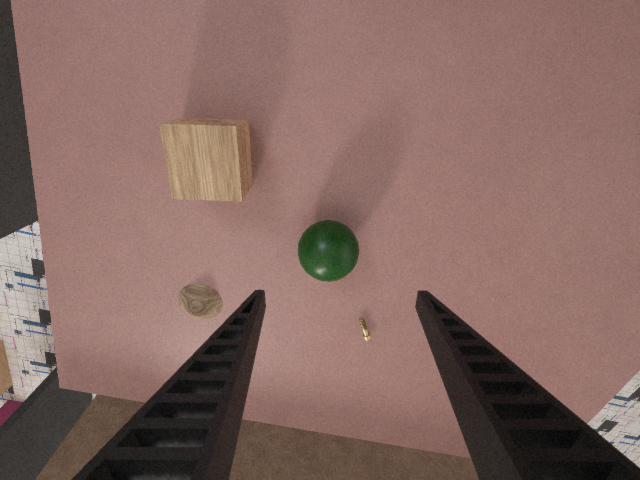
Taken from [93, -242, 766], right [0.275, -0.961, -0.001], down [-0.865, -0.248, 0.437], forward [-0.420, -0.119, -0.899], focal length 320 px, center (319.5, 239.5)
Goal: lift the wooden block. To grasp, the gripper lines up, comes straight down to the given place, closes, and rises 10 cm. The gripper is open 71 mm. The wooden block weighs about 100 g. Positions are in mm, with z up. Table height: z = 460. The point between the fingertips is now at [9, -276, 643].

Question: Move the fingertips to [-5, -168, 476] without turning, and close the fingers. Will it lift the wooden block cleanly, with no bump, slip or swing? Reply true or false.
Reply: true
